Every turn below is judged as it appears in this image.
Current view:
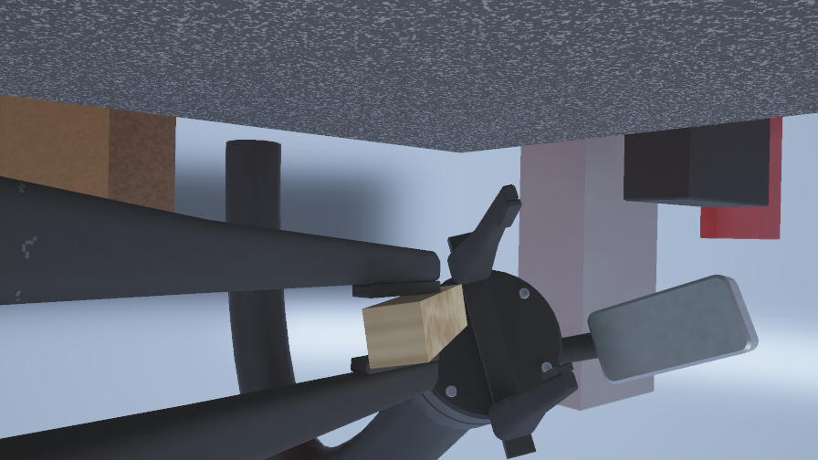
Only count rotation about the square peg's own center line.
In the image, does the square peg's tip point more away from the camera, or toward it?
away

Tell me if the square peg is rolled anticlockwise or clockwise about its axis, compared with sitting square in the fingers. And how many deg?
9.3° anticlockwise

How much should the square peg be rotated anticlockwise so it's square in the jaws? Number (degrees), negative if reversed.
-9.3
